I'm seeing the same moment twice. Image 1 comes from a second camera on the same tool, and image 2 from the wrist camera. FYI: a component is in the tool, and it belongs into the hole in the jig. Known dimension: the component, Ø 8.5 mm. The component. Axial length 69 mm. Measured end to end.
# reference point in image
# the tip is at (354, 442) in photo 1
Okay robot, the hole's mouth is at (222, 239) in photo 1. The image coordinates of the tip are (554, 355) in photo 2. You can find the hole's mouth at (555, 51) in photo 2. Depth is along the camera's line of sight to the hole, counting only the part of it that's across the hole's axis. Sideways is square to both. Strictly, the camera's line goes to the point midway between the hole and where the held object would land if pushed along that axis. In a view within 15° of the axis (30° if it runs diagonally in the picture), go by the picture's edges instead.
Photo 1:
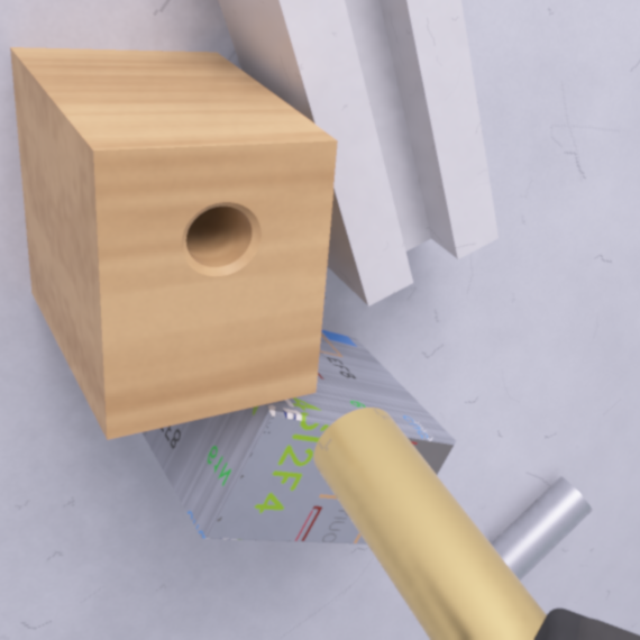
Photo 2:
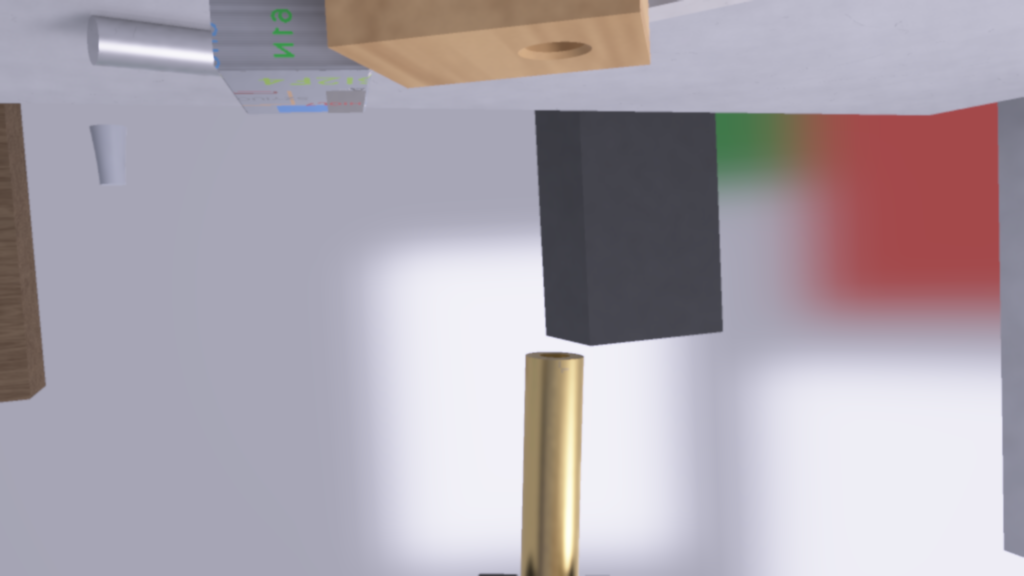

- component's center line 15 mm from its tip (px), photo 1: (432, 550)
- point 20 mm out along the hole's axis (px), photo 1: (286, 310)
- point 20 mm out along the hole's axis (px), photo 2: (561, 190)
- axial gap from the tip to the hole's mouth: 43.6 mm
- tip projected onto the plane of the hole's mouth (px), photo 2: (539, 46)
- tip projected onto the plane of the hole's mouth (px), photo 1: (196, 254)

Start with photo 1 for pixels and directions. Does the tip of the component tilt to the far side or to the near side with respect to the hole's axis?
near side

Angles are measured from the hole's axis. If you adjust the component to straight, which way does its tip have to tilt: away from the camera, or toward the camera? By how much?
Away from the camera, 3 degrees

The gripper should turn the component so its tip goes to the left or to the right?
So the tip goes to the left.

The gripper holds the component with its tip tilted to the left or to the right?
The tip is tilted to the right.
